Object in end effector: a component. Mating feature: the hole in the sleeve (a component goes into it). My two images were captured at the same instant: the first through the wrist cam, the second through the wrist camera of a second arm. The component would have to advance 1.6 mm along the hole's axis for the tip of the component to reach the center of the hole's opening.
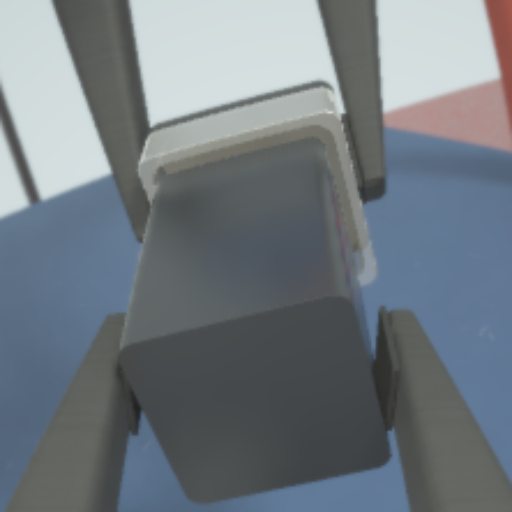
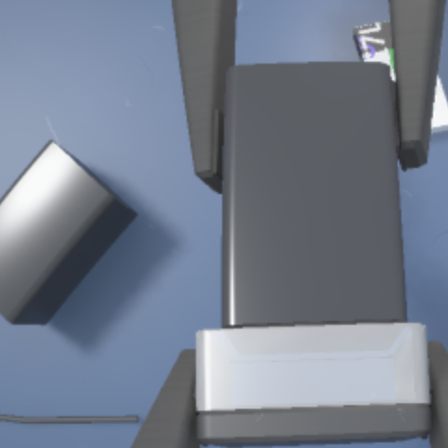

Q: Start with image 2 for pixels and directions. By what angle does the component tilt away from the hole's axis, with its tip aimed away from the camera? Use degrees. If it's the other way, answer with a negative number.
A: 0
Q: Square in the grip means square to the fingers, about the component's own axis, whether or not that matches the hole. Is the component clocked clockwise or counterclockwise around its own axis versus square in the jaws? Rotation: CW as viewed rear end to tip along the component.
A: counterclockwise
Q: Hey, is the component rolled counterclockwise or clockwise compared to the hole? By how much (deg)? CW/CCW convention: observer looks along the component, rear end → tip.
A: 0°
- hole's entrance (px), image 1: (262, 223)
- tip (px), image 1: (259, 230)
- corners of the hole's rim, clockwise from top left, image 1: (147, 168), (329, 120), (368, 276), (204, 316)
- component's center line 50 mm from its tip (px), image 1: (261, 353)
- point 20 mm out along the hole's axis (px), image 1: (262, 265)
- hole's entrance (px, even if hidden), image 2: (311, 345)
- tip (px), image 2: (314, 339)
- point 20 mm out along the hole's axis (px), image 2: (309, 268)
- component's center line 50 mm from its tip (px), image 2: (309, 156)
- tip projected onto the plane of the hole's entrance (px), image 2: (314, 346)
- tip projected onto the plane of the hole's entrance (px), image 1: (259, 227)
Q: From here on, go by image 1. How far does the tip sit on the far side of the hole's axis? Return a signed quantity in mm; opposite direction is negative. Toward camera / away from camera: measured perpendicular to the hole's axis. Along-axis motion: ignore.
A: 0.9
